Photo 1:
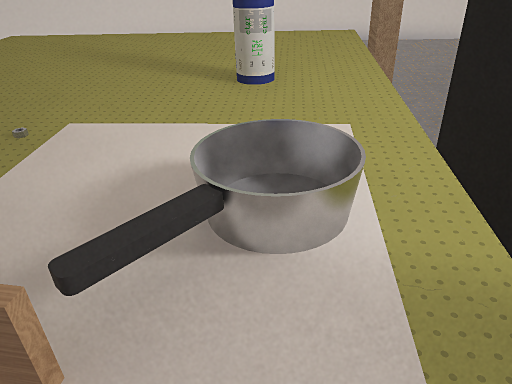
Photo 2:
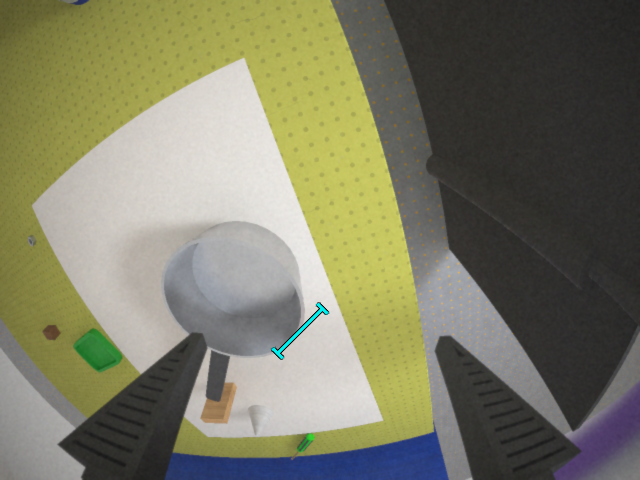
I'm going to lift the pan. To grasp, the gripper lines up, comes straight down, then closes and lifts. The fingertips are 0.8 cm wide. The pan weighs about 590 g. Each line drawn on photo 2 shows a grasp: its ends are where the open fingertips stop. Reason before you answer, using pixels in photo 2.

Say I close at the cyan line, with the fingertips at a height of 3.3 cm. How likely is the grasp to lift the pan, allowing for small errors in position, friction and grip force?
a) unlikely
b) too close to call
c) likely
Open fingertips: (277, 353) and (322, 308)
Way in: clear.
Between the pads: nothing. They close 0.6 cm to the side of it.
Answer: a
